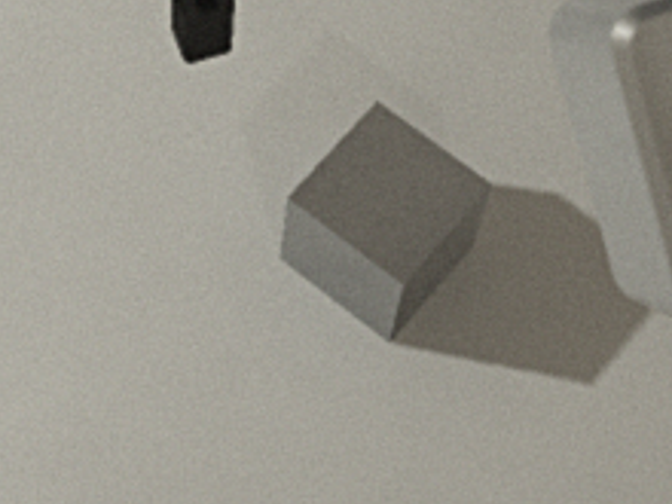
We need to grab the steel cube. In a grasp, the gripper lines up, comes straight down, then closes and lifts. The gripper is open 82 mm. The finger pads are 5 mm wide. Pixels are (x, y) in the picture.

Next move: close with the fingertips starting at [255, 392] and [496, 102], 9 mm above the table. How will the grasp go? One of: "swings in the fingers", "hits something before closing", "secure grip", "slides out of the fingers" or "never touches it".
secure grip
